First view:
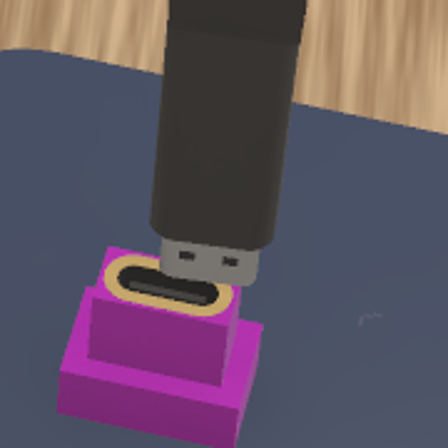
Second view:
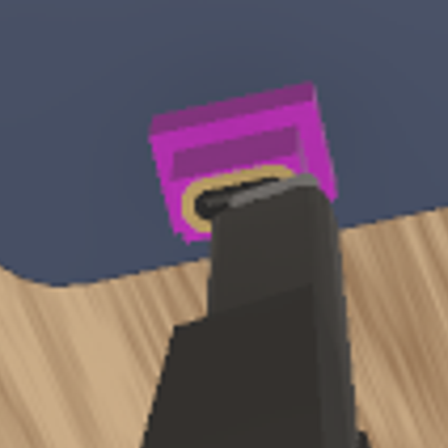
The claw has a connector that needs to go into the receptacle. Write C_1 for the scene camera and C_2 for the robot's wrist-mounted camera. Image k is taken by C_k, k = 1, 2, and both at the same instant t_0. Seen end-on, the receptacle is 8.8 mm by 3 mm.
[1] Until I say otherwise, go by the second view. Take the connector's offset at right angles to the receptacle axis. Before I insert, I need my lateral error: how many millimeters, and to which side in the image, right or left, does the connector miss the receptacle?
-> 2.9 mm, right

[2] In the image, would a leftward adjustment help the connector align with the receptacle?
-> Yes

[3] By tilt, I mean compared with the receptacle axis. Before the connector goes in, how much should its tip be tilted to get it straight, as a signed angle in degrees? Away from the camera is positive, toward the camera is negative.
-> +2°

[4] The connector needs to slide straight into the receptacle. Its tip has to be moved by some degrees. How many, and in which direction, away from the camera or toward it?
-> 2 degrees, away from the camera.

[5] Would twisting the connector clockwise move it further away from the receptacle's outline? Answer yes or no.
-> No

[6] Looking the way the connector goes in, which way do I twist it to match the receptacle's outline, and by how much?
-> Clockwise, 6°

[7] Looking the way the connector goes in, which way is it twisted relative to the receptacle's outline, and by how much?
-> Counterclockwise, 6°

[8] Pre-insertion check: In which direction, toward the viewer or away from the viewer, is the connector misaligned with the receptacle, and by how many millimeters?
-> Toward the viewer, 1.4 mm
